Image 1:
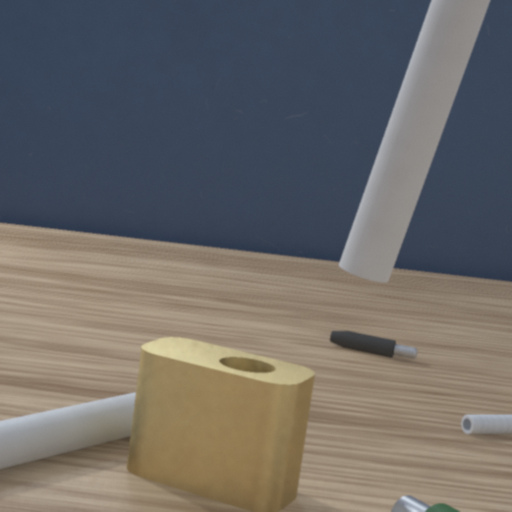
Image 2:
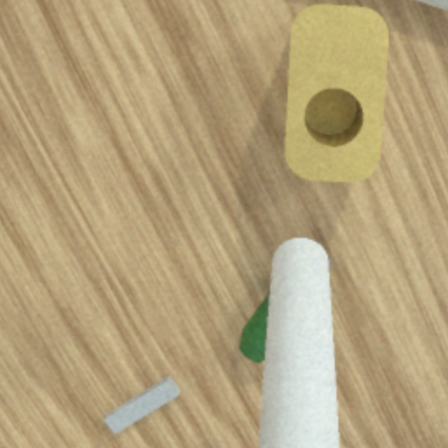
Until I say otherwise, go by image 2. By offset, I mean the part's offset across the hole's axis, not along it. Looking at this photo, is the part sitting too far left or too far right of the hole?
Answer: It's sitting too far left.

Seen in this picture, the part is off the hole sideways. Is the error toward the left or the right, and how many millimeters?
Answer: Toward the left, 10.2 mm

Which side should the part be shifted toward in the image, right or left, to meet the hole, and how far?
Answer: Right, 10.2 mm

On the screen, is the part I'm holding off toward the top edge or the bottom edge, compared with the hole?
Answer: bottom

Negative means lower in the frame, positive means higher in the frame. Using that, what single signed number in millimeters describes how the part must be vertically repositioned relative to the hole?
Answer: +33.5 mm

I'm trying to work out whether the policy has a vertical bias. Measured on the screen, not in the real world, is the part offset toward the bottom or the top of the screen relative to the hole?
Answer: Bottom

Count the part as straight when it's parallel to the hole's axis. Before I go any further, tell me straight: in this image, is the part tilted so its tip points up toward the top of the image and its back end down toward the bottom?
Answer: Yes

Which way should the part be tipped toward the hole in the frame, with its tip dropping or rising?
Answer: dropping
